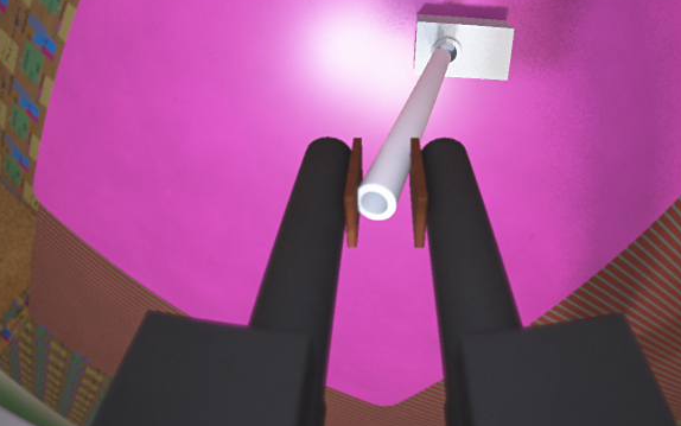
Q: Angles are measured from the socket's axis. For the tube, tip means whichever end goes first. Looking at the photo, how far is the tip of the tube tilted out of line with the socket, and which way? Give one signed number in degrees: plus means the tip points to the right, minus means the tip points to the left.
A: 10°
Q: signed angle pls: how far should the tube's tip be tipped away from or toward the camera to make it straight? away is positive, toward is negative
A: -5°
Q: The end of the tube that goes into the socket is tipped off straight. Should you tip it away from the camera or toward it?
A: toward
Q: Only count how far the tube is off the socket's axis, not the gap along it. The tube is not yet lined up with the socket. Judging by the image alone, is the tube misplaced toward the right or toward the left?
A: Toward the left
